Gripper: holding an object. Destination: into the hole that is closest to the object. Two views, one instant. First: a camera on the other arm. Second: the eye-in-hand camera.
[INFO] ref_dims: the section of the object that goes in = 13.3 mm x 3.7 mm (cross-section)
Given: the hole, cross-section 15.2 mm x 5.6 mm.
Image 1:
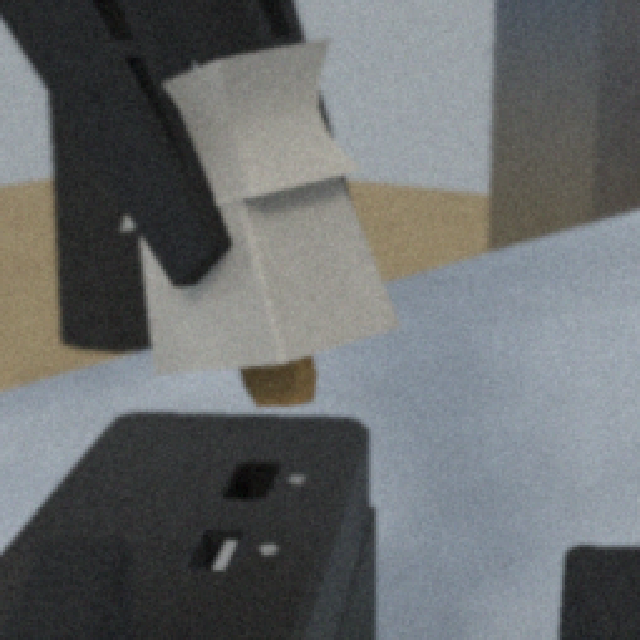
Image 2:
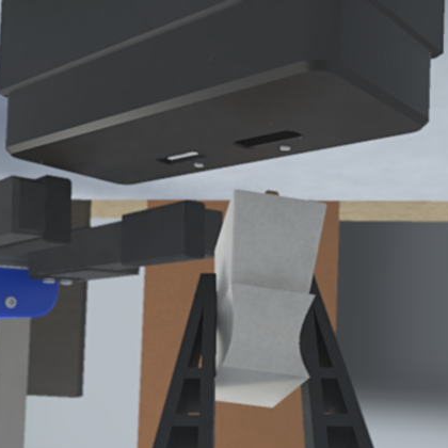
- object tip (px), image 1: [285, 403]
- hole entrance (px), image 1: [251, 479]
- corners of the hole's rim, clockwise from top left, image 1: [240, 460], [281, 461], [263, 499], [220, 498]
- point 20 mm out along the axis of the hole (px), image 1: [247, 329]
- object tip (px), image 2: [268, 201]
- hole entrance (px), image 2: [267, 140]
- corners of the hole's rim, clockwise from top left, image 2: [230, 142], [289, 130], [306, 137], [247, 149]
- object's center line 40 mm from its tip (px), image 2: [250, 386]
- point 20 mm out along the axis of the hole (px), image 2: [264, 237]
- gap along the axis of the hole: 0.0114 m
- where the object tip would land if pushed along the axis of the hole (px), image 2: [270, 148]
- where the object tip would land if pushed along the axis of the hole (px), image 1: [286, 489]

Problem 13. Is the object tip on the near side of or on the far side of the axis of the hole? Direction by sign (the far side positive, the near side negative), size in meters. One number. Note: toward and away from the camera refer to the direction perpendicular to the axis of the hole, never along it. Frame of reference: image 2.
0.0060

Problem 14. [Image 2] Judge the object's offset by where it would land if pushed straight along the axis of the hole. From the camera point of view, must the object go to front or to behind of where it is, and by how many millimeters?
To front, 6.0 mm

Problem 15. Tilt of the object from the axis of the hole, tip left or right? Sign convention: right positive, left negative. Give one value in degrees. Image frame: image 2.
3.2

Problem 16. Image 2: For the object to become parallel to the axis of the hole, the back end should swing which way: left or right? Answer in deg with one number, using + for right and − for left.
3.2

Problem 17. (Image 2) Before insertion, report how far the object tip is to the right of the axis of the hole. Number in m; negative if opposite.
0.0005

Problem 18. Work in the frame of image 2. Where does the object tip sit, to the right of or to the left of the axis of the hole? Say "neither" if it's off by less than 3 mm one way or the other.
neither

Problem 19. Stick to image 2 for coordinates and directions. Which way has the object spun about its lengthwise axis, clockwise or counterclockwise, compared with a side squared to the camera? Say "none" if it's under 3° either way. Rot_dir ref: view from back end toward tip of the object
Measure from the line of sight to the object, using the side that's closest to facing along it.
clockwise

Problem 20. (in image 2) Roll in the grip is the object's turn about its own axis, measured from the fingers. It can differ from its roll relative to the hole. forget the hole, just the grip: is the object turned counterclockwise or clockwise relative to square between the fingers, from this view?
clockwise

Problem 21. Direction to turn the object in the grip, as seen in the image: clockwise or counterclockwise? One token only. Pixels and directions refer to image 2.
counterclockwise

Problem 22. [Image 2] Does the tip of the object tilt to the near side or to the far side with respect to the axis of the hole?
far side

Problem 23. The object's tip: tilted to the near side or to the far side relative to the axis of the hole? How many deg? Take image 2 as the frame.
far side, 15.3°

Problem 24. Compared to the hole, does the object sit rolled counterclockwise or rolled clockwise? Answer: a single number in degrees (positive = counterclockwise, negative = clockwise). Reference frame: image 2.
42.4

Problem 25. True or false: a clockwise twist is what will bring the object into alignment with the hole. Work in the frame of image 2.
True

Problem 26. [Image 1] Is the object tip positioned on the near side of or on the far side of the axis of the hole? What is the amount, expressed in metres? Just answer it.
near side, 0.0041 m
